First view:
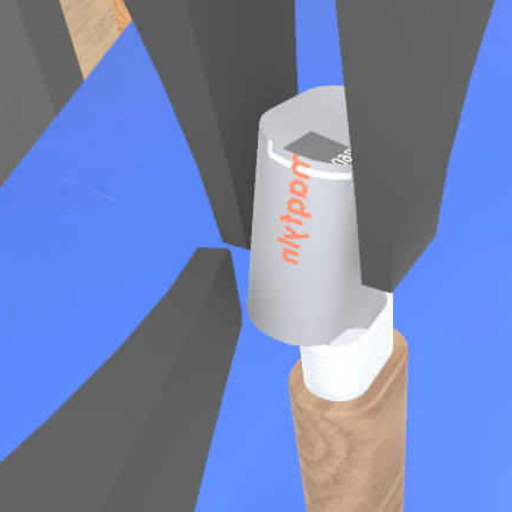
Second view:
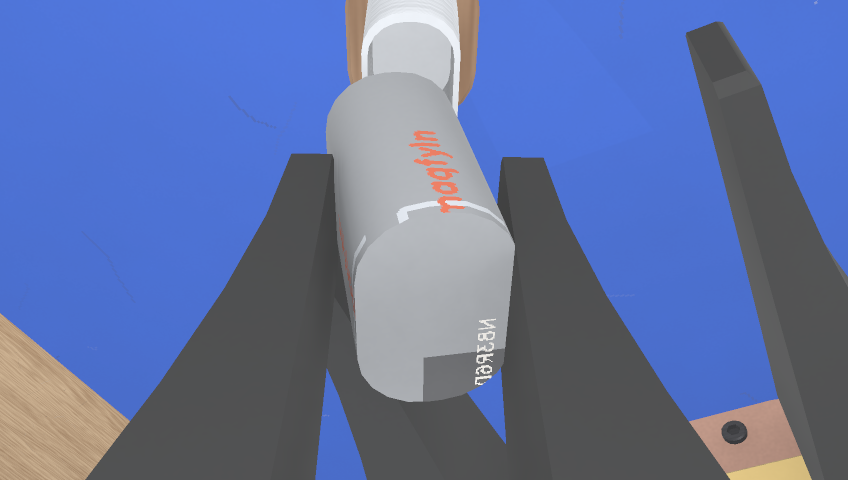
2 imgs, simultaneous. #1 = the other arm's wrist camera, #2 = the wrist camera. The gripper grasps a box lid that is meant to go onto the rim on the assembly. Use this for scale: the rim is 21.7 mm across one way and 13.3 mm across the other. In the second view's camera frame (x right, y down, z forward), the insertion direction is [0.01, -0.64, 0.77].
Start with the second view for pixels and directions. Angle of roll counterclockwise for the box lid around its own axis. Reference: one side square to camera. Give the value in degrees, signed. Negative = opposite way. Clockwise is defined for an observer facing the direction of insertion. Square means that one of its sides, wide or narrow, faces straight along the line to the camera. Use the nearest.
-14

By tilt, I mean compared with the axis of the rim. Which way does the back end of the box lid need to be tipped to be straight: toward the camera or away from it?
The back end needs to be tipped away from the camera.

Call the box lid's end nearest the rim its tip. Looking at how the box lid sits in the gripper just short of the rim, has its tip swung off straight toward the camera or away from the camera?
Its tip has swung 4° away from the camera.

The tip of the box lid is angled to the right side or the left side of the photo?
It is angled to the left side.

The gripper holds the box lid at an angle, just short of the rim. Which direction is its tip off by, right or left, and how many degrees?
Left, 10 degrees

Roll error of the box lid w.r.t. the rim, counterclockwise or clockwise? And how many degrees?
0°

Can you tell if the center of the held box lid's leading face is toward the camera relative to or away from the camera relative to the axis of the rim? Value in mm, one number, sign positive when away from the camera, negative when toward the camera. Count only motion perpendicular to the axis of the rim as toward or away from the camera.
7

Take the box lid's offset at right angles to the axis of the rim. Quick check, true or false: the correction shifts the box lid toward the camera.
True
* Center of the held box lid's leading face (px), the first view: [313, 297]
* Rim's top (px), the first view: [347, 311]
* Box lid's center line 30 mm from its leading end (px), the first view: [338, 139]
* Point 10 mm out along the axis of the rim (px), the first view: [344, 268]
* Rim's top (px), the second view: [410, 86]
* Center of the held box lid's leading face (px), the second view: [390, 159]
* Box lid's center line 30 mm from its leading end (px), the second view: [432, 297]
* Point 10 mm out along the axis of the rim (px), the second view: [409, 125]
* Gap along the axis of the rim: 8 mm
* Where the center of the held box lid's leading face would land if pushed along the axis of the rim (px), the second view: [392, 129]
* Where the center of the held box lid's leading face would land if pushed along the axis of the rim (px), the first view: [316, 329]
